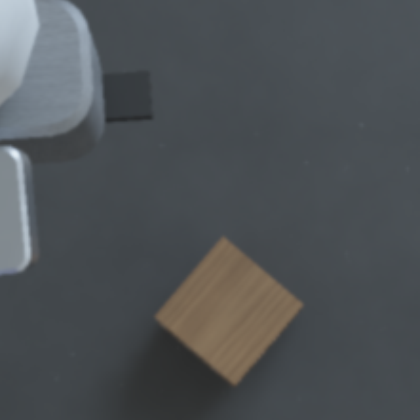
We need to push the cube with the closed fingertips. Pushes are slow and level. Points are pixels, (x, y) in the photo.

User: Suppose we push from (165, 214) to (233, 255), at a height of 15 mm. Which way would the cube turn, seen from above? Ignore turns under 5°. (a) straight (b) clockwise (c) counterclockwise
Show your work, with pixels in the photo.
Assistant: In the photo, it goes mostly right.
The center of mass is at (228, 314).
The push's line passes above the center of mass.
Pushing right, above the center of mass, turns it clockwise.
Answer: b
